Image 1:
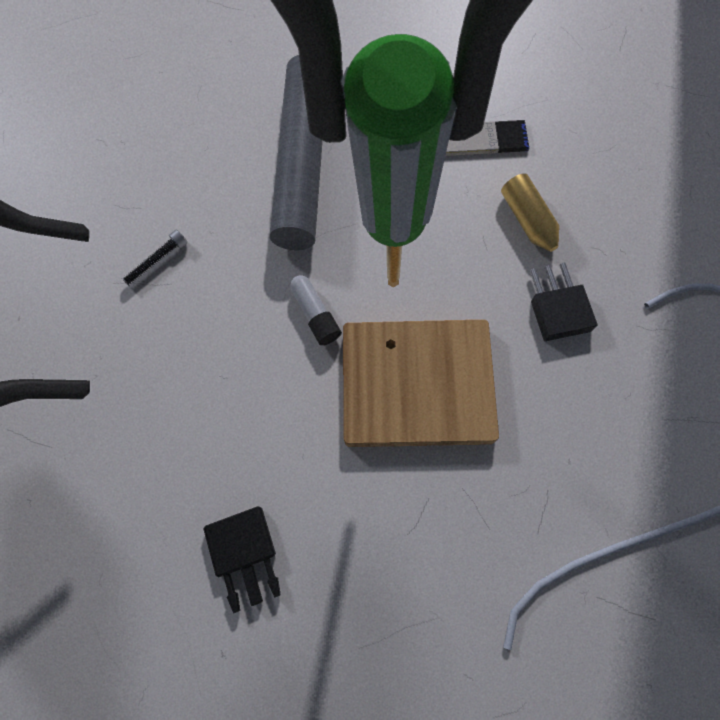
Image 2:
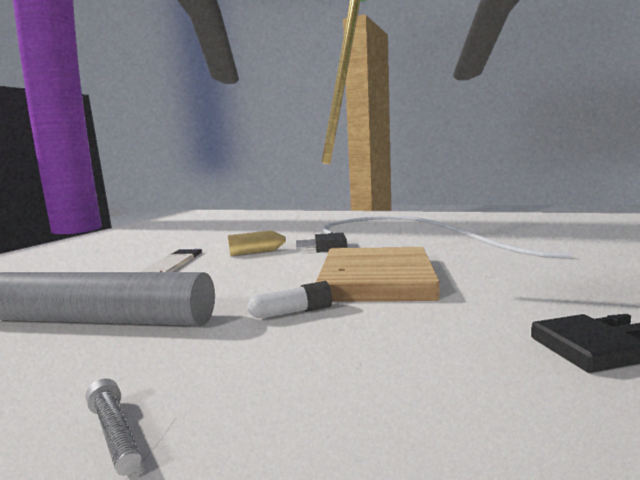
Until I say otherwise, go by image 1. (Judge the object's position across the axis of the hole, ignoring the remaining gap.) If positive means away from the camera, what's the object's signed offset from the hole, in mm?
+5.9 mm
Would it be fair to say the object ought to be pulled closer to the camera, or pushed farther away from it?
pulled
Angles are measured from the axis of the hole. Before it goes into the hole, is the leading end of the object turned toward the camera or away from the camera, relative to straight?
away
